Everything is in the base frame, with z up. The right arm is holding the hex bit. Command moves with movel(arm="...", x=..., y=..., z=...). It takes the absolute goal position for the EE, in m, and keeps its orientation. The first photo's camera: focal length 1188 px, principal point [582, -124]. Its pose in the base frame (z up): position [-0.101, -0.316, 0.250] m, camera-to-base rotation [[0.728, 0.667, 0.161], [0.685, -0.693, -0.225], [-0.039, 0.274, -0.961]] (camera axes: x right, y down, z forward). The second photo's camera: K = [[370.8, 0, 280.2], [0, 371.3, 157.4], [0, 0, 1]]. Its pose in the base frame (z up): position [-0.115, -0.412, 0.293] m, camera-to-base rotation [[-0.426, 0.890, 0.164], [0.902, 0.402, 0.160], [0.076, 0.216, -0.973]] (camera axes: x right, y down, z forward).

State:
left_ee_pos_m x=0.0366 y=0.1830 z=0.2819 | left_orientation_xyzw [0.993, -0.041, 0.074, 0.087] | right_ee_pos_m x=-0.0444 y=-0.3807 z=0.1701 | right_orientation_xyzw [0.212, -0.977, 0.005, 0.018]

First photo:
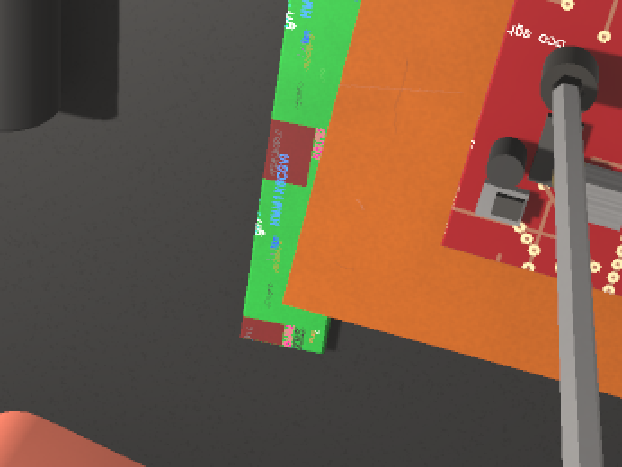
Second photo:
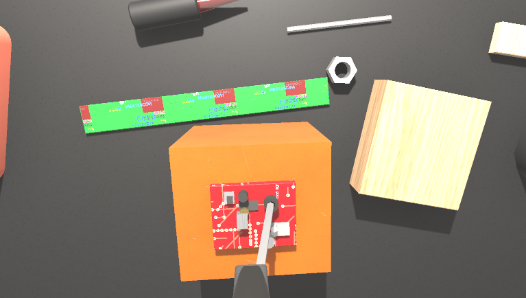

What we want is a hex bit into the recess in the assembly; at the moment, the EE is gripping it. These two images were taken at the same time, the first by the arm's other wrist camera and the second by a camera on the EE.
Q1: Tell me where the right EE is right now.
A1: x=-0.0444 y=-0.3807 z=0.1701
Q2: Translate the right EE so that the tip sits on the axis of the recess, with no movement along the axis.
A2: movel(arm="right", x=-0.0444, y=-0.3802, z=0.1701)
